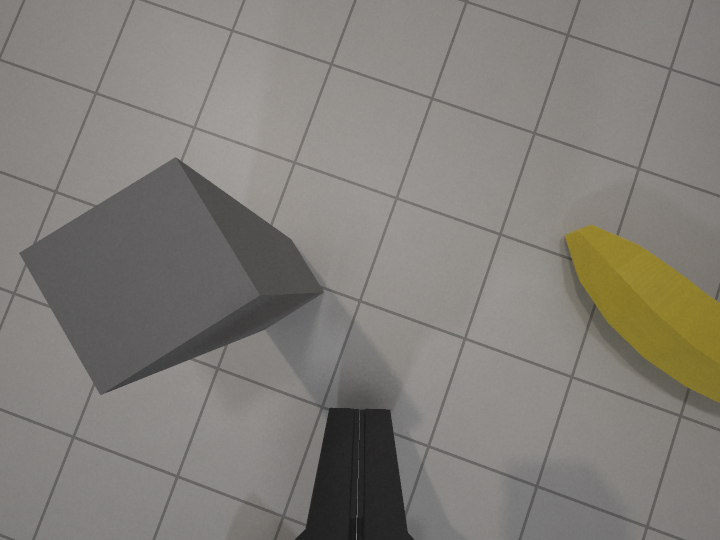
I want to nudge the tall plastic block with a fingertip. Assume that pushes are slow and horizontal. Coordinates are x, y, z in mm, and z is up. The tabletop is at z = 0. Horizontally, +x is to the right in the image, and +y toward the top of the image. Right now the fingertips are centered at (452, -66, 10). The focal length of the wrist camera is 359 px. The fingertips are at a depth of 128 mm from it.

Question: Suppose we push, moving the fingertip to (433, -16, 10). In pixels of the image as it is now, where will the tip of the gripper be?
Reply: (307, 285)

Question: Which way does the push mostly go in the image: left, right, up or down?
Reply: up

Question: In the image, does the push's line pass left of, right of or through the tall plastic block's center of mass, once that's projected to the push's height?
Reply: Right of it

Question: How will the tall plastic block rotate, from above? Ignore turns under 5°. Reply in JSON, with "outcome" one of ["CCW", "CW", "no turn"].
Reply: {"outcome": "CCW"}

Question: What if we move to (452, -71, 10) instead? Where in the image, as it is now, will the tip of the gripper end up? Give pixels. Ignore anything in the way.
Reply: (359, 440)

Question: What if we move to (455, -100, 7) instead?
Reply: (368, 521)
